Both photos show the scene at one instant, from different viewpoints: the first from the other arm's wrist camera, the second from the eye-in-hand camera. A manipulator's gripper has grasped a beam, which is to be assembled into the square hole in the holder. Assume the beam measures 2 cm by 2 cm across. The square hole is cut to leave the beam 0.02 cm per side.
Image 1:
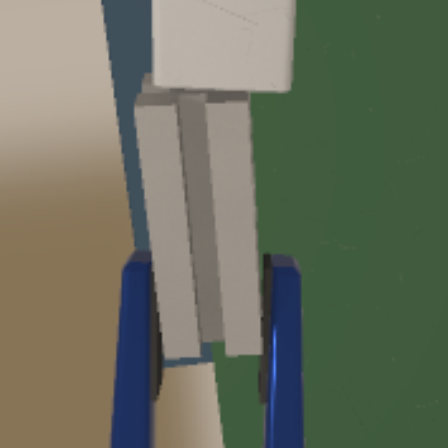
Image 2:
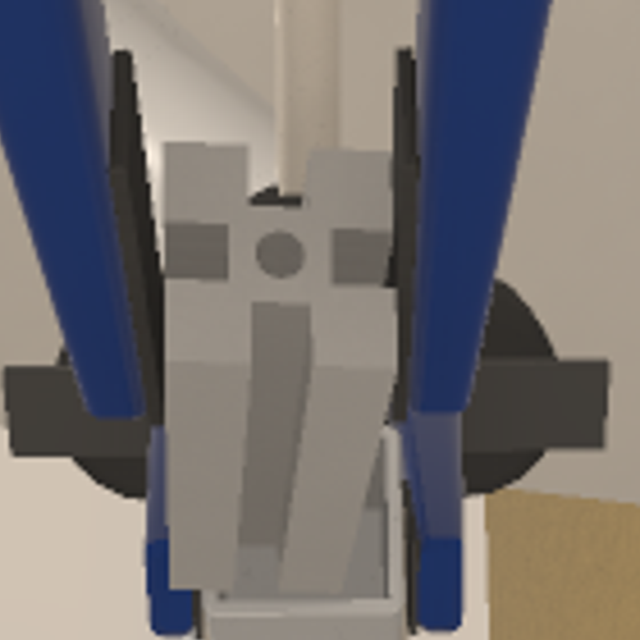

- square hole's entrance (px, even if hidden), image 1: (224, 72)
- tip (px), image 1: (193, 86)
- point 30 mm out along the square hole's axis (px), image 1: (220, 221)
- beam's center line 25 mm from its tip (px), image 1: (204, 209)
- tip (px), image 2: (254, 509)
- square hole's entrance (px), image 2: (302, 518)
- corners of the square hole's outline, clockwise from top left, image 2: (215, 439), (385, 437), (389, 599), (217, 601)
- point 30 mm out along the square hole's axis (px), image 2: (296, 392)
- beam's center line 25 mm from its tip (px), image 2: (264, 410)
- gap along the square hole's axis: 3.0 mm
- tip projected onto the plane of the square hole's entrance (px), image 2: (255, 520)
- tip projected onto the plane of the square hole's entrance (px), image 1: (193, 70)
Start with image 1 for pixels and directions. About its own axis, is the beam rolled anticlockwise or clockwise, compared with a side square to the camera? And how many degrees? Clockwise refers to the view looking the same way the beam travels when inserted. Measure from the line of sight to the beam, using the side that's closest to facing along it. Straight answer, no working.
5° anticlockwise
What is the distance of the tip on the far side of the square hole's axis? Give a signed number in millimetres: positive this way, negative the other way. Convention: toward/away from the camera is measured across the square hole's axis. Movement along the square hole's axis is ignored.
+0.4
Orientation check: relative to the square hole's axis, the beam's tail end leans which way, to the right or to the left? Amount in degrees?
5° right
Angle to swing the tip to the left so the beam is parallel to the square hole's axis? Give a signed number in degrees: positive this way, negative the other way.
-5
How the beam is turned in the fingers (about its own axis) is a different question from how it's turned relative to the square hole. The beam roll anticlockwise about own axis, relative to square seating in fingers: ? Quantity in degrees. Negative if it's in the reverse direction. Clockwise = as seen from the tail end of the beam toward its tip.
0
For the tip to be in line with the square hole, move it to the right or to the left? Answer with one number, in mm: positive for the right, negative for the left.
+5.5
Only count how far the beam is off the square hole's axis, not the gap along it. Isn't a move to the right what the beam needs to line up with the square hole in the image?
Yes
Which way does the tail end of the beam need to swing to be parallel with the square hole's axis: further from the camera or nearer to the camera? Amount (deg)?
1° nearer
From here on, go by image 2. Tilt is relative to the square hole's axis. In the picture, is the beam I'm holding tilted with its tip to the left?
Yes
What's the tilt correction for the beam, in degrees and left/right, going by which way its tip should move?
5° right
